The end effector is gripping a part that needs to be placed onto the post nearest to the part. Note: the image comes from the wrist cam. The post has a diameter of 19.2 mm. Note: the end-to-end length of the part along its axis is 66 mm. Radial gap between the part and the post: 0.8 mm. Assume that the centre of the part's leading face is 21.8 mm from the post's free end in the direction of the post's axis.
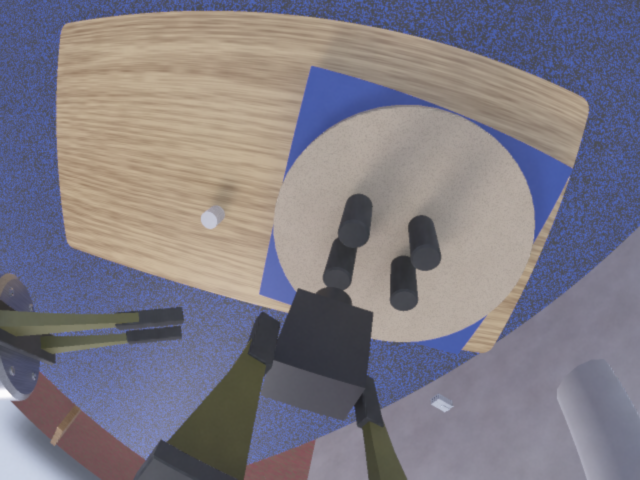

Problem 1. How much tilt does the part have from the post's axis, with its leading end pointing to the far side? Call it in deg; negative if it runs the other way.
0
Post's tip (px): (336, 280)
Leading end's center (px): (332, 302)
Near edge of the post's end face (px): (339, 270)
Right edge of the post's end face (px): (349, 283)
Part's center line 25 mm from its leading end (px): (325, 331)
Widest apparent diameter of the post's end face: 26 px
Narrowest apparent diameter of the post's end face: 20 px
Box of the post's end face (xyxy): [324, 269, 349, 290]
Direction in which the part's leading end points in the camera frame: [0.19, -0.49, 0.85]
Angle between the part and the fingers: 18 degrees
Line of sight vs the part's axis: 41 degrees
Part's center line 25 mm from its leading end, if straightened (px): (325, 331)
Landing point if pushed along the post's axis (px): (337, 281)
